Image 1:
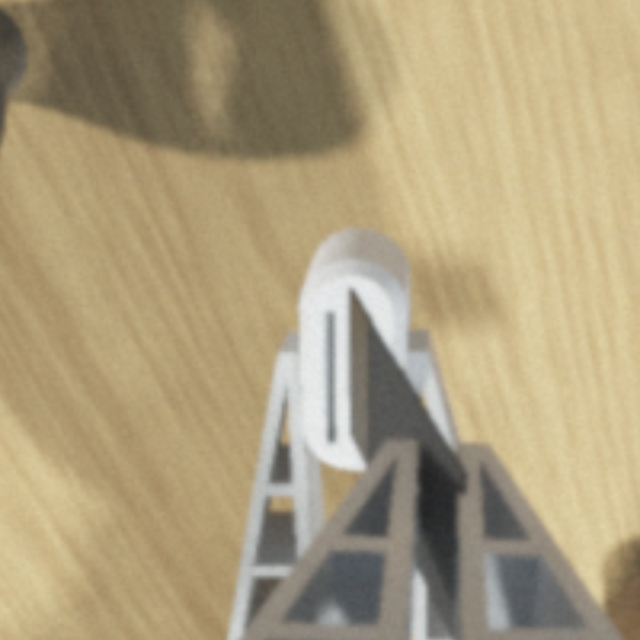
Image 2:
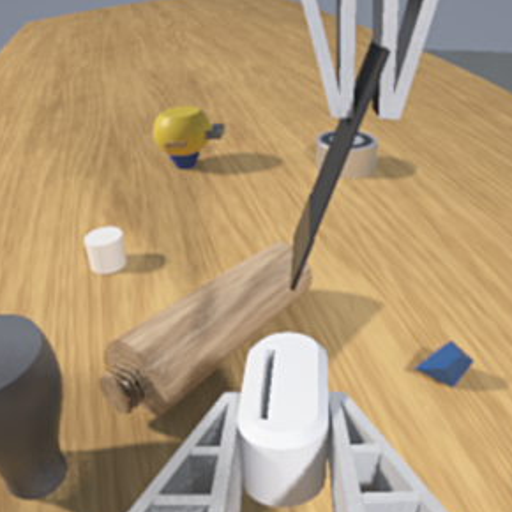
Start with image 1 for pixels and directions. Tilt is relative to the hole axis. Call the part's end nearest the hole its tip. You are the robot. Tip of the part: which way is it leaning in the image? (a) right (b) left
b
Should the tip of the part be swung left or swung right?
It should be swung right.
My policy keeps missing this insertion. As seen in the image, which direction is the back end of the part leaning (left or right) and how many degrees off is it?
Right, 20 degrees
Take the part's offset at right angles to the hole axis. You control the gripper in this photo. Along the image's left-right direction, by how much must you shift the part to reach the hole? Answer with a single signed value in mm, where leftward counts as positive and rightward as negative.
+2.3 mm
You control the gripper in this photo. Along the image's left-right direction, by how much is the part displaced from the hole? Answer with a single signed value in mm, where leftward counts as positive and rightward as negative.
-2.3 mm
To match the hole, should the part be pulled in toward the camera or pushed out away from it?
Pushed out
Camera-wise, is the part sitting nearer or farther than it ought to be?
nearer
